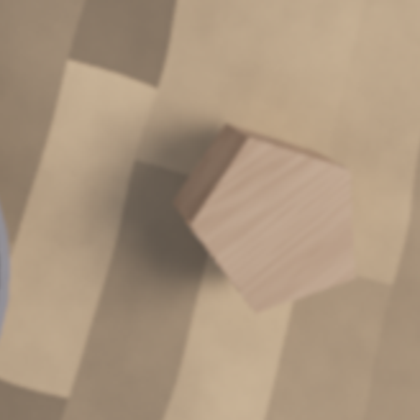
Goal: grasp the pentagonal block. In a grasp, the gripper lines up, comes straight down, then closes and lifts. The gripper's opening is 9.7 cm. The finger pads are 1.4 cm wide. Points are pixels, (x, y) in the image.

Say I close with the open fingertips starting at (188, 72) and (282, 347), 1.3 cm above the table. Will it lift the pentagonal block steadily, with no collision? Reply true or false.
true
